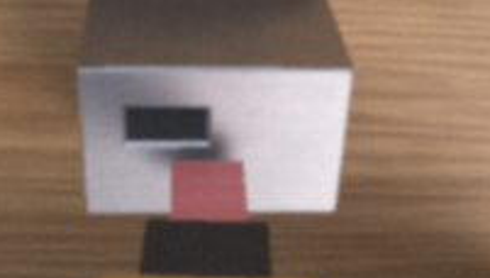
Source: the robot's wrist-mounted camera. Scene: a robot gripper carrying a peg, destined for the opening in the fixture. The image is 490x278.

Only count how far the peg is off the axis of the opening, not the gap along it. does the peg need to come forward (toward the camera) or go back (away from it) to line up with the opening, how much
forward, 6.5 mm
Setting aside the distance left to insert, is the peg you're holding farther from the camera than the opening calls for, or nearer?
Farther
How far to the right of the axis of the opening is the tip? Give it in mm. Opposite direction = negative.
5.4
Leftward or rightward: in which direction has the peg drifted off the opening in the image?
Rightward
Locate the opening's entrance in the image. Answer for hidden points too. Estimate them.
(166, 126)
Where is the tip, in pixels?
(207, 173)
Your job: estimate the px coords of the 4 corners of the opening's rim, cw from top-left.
(124, 109), (208, 109), (207, 143), (125, 144)
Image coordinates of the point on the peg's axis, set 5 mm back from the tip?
(207, 194)
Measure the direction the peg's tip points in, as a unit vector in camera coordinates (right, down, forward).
[-0.05, -0.55, 0.83]
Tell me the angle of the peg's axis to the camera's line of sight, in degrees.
35.0°
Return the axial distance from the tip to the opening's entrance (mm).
2.5 mm
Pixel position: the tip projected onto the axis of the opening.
(166, 136)
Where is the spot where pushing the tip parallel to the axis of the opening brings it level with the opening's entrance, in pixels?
(206, 163)
